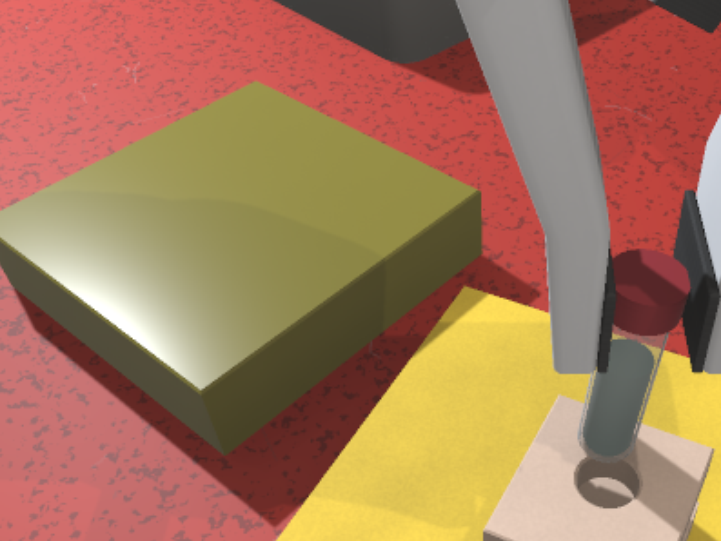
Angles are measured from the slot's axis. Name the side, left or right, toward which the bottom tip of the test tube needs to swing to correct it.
right
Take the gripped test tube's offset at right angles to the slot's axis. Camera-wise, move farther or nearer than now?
Nearer
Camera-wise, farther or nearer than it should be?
Farther
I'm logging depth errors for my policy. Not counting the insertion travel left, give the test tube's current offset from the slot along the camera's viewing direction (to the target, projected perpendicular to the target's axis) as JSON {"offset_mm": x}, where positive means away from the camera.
{"offset_mm": 8}
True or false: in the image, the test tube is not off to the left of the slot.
False
